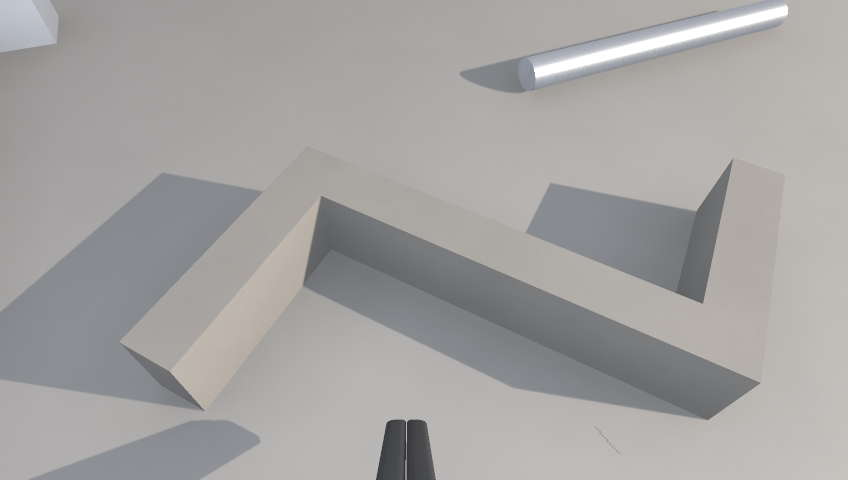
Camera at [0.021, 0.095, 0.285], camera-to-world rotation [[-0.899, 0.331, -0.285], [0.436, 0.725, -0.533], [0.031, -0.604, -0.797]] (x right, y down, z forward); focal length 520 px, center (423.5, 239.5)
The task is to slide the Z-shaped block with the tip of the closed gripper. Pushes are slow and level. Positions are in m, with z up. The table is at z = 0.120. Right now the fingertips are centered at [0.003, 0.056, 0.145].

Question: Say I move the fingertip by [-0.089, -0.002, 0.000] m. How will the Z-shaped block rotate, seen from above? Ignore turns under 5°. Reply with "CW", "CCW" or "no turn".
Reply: CCW

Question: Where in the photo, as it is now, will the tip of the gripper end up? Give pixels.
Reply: [662, 300]

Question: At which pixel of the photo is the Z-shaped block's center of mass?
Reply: [493, 273]

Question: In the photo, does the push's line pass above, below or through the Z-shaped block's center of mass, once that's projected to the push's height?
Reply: Below it
